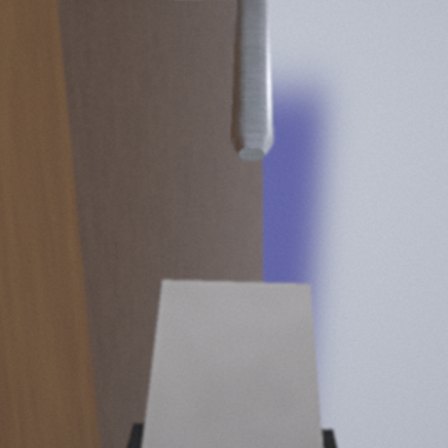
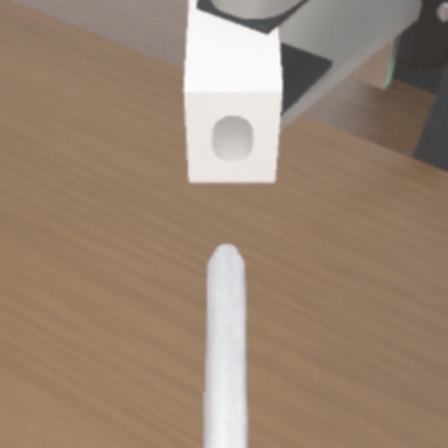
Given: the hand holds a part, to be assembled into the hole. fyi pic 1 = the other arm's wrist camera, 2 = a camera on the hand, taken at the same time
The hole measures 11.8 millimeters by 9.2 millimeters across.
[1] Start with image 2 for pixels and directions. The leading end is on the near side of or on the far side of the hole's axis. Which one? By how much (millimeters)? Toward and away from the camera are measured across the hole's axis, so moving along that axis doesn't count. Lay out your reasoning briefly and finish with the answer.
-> Image 2: leading end at (226, 255), hole at (232, 139)
Image 1: leading end at (251, 154), hole at (235, 313)
Let g be the gap along the axis, d the offset away from image 2's camera, and s the offset to the right in image 2
s ≈ -1.2 mm
In image 2 it looks 19.9 mm out along the axis: 0.59 g + 0.81 d + 0.01 s = 19.9
In image 1 it looks 32.6 mm out along the axis: 0.89 g + 0.46 s = 32.6
Solving: g = 37.2 mm, d = -2.5 mm
So: 2.5 mm to the near side
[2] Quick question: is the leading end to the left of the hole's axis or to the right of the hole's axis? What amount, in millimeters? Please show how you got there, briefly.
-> Leading end at (226, 255), hole at (232, 139)
Gap along the axis ≈ 37.5 mm
Pushed straight in, it lands at (226, 128)
Its miss has a component of 5.7 px left
Scale that way ≈ 4.58 px/mm
Offset = 5.7 / 4.58 = 1.2 mm
So: 1.2 mm left
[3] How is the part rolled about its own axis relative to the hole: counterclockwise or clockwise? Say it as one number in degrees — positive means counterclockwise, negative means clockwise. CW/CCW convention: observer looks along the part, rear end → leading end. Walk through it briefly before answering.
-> Across its leading end, its midline runs from (215, 255) to (237, 255)
Matched to the hole, that would run from (215, 255) to (237, 255)
So it's rolled about 0°
So: 0
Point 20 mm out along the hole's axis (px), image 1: (237, 216)
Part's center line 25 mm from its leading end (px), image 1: (252, 79)
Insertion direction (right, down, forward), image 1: [-0.03, 0.73, -0.68]
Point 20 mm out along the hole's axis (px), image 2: (232, 202)
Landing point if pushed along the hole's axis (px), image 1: (251, 317)
